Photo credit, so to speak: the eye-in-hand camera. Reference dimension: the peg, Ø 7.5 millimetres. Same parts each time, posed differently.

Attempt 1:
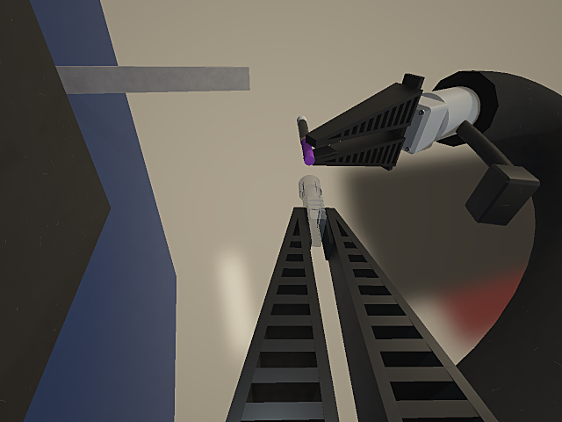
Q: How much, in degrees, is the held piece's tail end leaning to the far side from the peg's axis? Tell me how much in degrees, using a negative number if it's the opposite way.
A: -0.2
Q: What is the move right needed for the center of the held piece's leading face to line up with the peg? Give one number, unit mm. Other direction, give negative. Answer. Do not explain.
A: +2.8
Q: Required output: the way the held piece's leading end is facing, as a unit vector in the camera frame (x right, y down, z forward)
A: [0.01, -0.63, 0.78]

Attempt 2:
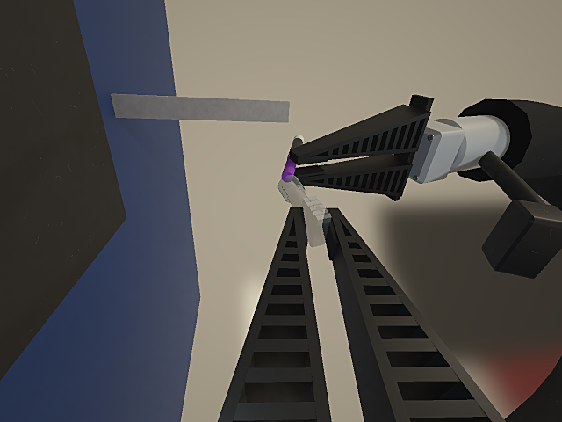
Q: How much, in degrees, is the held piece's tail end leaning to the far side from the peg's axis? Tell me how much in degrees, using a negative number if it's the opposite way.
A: +1.1
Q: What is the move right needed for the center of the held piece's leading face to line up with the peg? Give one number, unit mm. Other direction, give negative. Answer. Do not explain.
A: -1.8
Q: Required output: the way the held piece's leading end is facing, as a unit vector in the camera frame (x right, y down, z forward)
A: [-0.35, -0.62, 0.70]

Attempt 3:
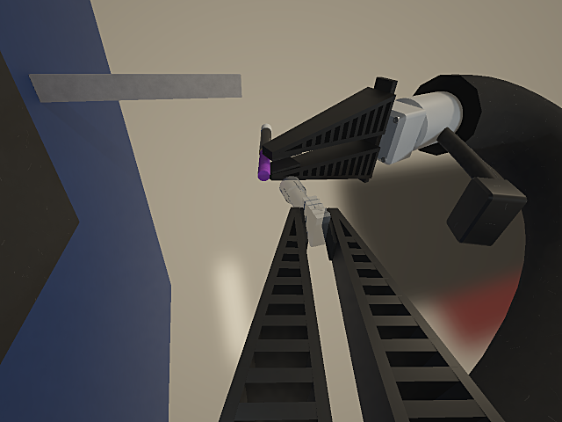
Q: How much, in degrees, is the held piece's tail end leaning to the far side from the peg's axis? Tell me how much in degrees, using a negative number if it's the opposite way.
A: +1.2
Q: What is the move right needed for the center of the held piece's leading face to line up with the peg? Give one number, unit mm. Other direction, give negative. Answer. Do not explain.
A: -15.7
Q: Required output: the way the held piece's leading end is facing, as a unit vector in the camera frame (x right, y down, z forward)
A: [-0.33, -0.59, 0.74]
